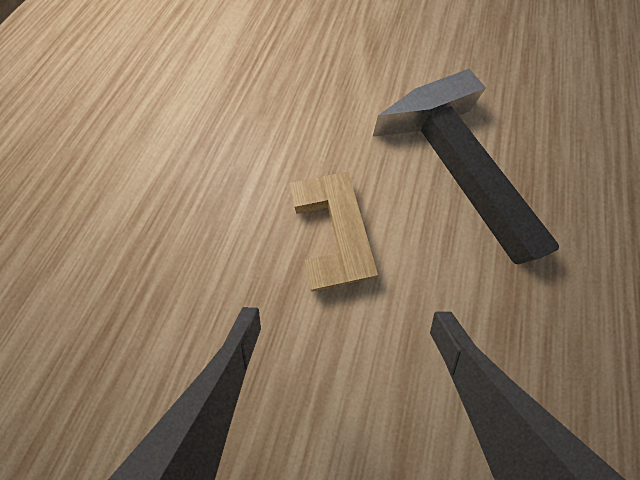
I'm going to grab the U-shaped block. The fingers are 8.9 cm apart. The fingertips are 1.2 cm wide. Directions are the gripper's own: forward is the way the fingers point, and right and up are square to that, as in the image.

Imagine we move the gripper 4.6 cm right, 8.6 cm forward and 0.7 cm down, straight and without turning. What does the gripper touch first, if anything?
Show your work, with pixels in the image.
Path of the gripper's tip: (345, 320) to (392, 259)
Height above the table: 8.5 cm to 1.5 cm
After 9.0 cm, a finger hits the U-shaped block at (326, 268).
Answer: The U-shaped block

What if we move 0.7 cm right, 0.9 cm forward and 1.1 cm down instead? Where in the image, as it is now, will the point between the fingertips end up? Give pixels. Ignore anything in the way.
(356, 324)

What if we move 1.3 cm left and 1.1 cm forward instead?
(321, 306)
